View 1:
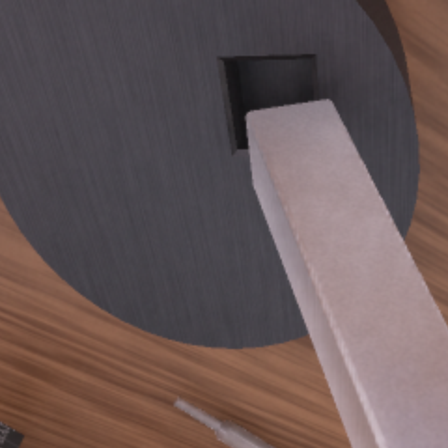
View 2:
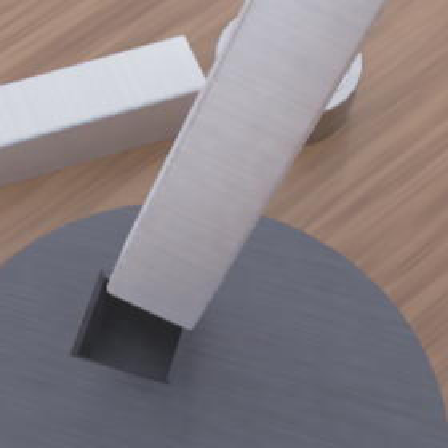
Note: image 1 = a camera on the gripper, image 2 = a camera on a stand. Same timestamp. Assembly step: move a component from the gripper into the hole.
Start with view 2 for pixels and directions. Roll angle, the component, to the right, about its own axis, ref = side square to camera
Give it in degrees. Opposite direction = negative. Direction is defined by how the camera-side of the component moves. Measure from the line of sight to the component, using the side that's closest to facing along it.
6
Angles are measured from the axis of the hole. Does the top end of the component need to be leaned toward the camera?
Yes
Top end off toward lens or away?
away
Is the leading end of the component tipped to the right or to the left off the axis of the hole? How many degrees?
Left, 18°
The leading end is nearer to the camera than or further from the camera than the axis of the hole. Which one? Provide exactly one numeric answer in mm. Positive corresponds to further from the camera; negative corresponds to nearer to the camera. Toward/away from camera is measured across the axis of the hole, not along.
4.3
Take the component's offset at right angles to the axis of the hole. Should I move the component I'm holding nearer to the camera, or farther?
I should move it nearer.
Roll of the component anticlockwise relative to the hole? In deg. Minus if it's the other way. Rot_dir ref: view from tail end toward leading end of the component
-2
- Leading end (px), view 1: [291, 145]
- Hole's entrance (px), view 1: [271, 108]
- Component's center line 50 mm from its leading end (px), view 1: [358, 298]
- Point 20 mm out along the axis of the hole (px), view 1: [263, 140]
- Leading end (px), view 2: [160, 280]
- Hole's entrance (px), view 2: [135, 325]
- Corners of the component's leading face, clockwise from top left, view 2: [130, 231], [213, 269], [192, 331], [105, 291]
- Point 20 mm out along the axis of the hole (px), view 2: [136, 281]
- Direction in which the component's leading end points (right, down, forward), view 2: [-0.29, 0.65, 0.70]
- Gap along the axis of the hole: 13.4 mm
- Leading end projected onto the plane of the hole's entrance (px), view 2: [158, 309]
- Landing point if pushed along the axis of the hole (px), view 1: [295, 123]
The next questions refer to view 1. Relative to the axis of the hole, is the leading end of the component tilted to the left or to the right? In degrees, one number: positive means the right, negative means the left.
-21
